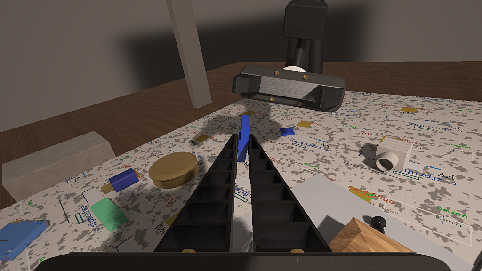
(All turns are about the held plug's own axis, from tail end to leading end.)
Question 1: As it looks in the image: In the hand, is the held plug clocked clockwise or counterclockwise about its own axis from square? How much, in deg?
7.6 deg clockwise
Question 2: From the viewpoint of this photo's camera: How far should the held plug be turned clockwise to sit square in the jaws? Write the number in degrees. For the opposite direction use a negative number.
-7.6
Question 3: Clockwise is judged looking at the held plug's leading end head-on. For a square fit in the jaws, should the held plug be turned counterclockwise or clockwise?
clockwise
